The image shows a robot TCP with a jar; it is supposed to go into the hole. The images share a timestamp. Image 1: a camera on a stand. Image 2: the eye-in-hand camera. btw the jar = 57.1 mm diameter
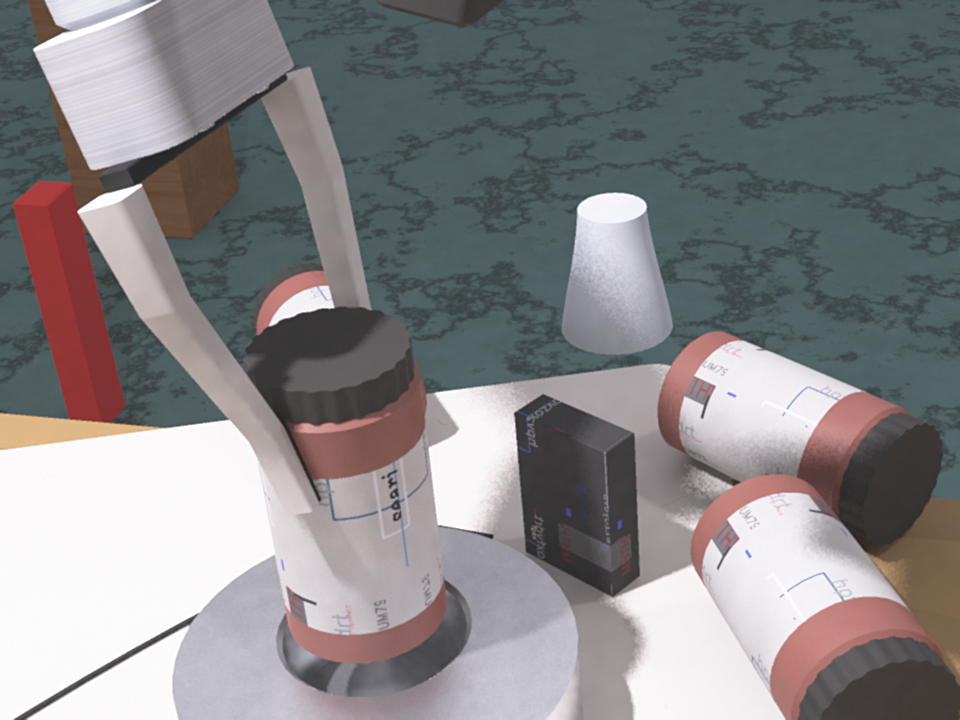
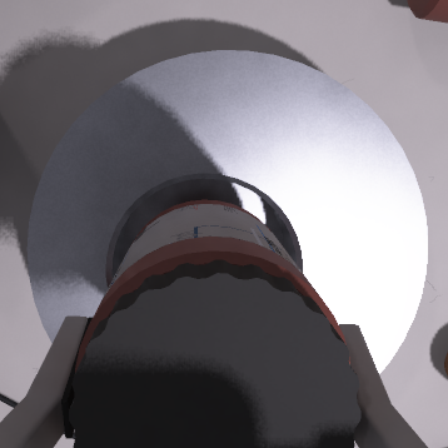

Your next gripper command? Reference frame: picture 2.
It's lined up and straight, so push it straight in.
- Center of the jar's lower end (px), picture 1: [368, 613]
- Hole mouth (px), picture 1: [374, 628]
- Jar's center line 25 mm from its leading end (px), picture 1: [359, 557]
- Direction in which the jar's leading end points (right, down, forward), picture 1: [0.08, 0.86, 0.51]
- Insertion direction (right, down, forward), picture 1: [0.08, 0.86, 0.51]
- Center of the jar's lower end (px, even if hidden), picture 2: [206, 280]
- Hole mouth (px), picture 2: [205, 272]
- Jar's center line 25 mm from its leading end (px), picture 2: [207, 298]
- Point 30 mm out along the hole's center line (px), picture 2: [207, 293]
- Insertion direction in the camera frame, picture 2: [-0.09, -0.22, 0.97]
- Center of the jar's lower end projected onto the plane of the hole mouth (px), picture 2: [205, 276]
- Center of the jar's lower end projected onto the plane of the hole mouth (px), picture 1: [370, 627]
